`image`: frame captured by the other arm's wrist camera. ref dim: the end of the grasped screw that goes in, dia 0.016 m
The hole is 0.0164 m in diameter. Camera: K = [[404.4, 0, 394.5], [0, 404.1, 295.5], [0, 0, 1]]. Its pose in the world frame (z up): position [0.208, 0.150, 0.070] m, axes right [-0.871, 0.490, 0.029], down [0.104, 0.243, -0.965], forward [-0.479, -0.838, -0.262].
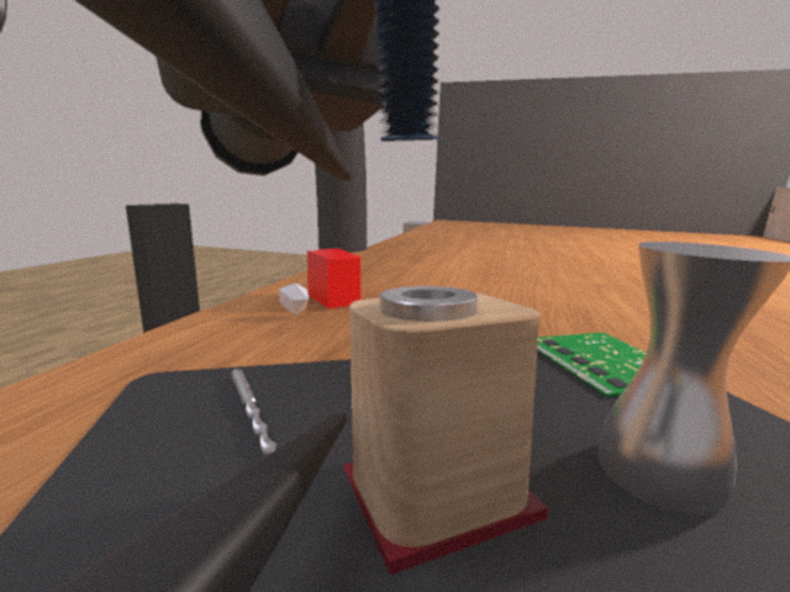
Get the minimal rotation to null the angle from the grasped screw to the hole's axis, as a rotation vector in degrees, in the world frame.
[8, -6, 0]
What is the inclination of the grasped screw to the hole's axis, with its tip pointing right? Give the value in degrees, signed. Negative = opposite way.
+0.9
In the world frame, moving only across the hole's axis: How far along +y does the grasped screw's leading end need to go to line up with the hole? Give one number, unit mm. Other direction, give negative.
+0.1
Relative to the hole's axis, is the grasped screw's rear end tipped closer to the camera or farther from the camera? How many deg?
Closer, 10.1 deg
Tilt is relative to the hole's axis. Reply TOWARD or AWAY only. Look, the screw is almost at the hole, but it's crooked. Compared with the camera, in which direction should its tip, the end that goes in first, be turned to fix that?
TOWARD
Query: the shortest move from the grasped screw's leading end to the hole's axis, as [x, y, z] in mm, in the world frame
[-6.7, 0.1, -0.1]
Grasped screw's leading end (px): (408, 140)
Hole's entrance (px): (428, 293)
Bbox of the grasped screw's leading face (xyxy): [381, 140, 436, 141]
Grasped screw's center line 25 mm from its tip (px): (407, 31)
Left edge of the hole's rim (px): (400, 293)
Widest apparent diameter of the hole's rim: 56 px
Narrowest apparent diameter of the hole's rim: 10 px
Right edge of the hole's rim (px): (456, 294)
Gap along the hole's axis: 42.0 mm
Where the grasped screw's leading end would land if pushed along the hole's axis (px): (408, 295)
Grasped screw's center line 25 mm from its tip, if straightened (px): (409, 37)
